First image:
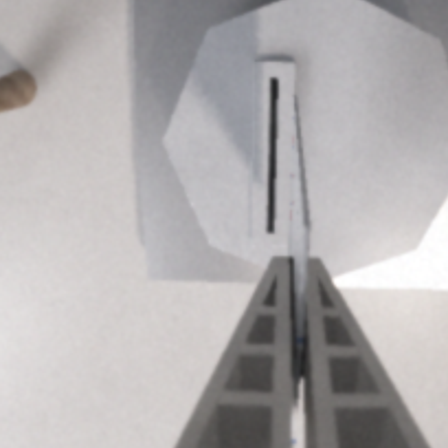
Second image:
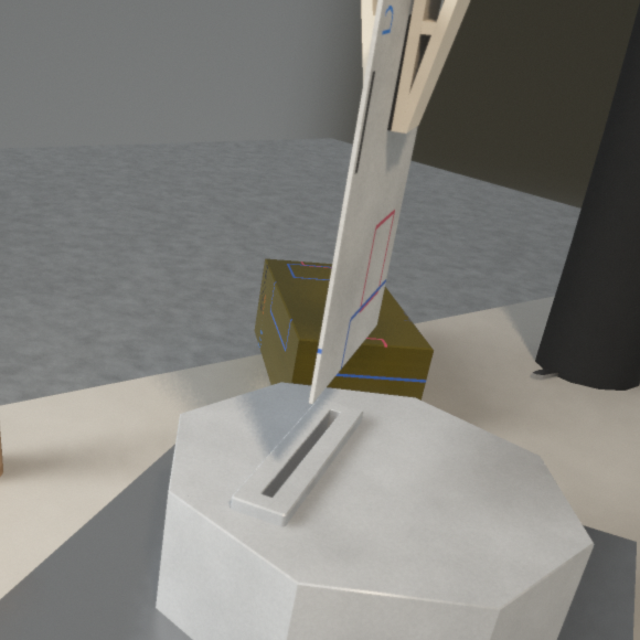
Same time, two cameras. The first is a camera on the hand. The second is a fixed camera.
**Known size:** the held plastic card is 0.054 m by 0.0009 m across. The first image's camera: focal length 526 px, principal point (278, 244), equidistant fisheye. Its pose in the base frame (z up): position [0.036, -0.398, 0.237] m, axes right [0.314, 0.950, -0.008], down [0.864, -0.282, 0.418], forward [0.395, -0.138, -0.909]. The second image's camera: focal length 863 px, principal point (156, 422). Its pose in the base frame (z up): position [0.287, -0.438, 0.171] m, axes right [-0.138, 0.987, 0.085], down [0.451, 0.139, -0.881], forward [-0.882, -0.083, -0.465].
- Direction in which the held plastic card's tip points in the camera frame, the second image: [-0.06, 0.86, 0.50]
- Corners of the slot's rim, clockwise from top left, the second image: (331, 409), (340, 412), (272, 497), (261, 493)
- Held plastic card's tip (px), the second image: (346, 360)
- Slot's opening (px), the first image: (272, 158)
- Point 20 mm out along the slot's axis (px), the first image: (271, 175)
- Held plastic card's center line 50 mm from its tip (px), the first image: (294, 268)

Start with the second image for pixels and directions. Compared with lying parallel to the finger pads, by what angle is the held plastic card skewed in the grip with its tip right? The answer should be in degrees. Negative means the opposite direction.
0

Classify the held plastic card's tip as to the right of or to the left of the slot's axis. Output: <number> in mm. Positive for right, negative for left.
+6

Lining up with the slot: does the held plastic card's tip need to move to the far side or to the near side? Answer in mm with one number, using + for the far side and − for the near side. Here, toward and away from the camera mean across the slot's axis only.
+2

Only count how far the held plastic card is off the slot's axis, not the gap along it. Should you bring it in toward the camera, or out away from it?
Out away from it
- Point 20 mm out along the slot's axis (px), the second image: (317, 381)
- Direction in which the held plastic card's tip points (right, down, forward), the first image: [0.01, -0.46, 0.89]
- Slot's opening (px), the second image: (304, 449)
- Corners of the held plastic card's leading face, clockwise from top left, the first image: (293, 99), (296, 99), (290, 260), (287, 260)
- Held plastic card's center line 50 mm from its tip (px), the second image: (384, 158)
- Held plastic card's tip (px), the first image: (291, 184)
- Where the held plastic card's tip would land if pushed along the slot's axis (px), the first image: (290, 159)
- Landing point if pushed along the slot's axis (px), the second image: (326, 456)

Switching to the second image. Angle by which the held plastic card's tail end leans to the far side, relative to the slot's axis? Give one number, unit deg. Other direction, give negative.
-3

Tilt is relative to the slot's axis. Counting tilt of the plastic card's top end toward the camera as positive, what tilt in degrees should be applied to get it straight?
-3°

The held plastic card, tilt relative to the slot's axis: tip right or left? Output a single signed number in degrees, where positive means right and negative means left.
+1
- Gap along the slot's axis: 28 mm
